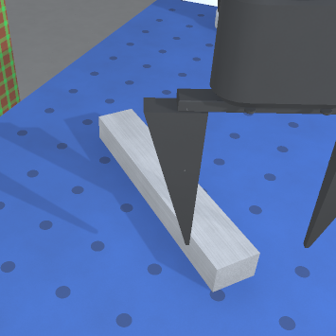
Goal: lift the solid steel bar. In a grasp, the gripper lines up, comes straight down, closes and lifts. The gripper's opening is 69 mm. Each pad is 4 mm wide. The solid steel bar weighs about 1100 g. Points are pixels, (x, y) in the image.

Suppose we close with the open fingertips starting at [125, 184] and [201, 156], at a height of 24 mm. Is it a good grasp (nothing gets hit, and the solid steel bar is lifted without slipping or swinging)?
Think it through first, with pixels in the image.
Way in: clear.
Between the pads: nothing. They close 2 mm short of it.
Answer: No
